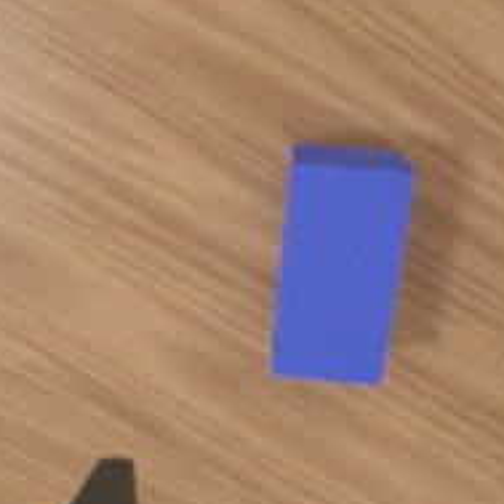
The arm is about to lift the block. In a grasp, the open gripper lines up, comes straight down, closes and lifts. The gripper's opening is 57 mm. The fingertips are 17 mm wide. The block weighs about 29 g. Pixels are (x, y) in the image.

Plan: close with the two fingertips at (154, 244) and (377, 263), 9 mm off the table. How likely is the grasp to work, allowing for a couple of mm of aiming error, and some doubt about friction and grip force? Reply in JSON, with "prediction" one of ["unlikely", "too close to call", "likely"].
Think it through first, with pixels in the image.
Way in: a finger hits the block at (387, 253).
Answer: {"prediction": "unlikely"}
